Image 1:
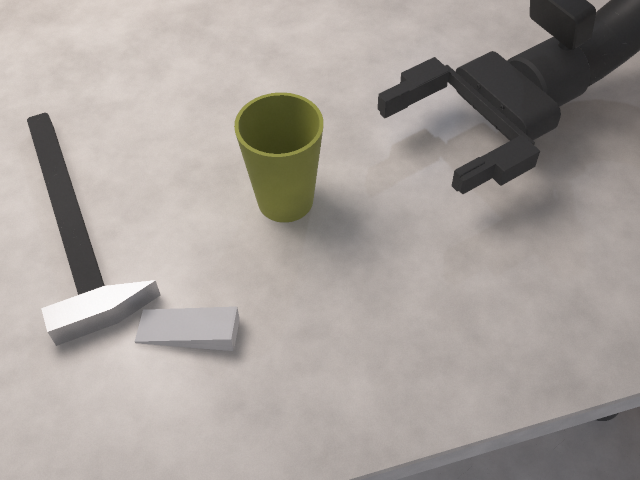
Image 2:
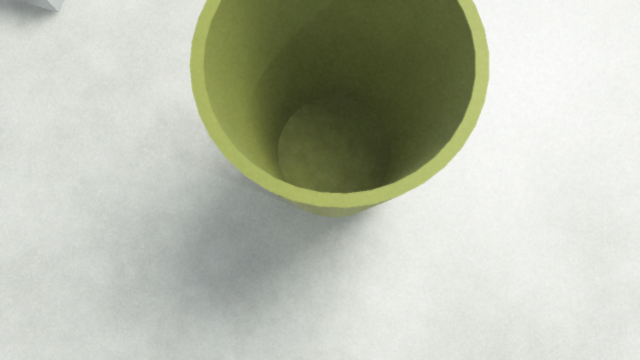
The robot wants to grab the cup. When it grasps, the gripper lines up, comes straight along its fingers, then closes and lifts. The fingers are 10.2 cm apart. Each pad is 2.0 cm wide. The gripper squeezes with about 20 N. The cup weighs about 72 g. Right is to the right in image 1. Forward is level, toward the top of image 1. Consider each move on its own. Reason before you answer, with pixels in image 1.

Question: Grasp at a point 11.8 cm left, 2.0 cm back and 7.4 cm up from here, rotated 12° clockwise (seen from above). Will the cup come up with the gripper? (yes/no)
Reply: Open fingertips: (265, 63) and (307, 142)
Their height above the table: 12.4 cm
Way in: clear.
Between the pads: nothing. They close 1.0 cm to the side of it.
Answer: no

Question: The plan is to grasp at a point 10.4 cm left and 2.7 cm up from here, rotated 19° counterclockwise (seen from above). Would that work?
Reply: Open fingertips: (261, 100) and (350, 148)
Their height above the table: 7.7 cm
Way in: clear.
The fingers overlap it by 0.3 cm from their tips.
They meet a corner or a slope.
That's too steep for friction to hold.
Answer: No.

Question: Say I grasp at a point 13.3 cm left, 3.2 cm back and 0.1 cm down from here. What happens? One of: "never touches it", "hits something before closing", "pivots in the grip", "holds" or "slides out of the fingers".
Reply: Open fingertips: (245, 138) and (303, 208)
Their height above the table: 4.9 cm
Way in: clear.
The fingers overlap it by 4.3 cm from their tips.
Width at the pads: 6.4 cm
Once gripped, the pads press on it about 5° from head-on.
Weight: about 72 g
Center of mass: (282, 165)
The pads can hold that.
Answer: holds

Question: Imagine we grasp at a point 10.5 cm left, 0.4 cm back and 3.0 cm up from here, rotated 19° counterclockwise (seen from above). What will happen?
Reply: Open fingertips: (260, 100) and (349, 149)
Their height above the table: 8.0 cm
Way in: clear.
The fingers overlap it by 0.6 cm from their tips.
They meet a corner or a slope.
That's too steep for friction to hold.
Answer: It slips out as the fingers close.

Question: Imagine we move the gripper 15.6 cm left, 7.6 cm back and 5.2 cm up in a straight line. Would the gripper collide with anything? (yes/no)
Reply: Path of the gripper's tip: (417, 143) to (238, 169)
Height above the table: 5.0 cm to 10.2 cm
After 9.3 cm, a finger hits the cup at (299, 112).
Answer: yes

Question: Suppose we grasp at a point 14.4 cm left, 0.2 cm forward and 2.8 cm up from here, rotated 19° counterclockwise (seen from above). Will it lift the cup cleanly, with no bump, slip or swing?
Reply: Open fingertips: (218, 98) and (305, 147)
Their height above the table: 7.8 cm
Way in: a finger hits the cup at (318, 126).
Answer: No.

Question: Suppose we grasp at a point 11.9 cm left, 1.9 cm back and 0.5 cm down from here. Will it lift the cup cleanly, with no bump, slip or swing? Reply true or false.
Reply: Open fingertips: (261, 130) and (319, 199)
Their height above the table: 4.5 cm
Way in: clear.
The fingers overlap it by 2.4 cm from their tips.
Width at the pads: 6.0 cm
Once gripped, the pads press on it about 20° from head-on.
Weight: about 72 g
Center of mass: (282, 165)
The pads can hold that.
Answer: true
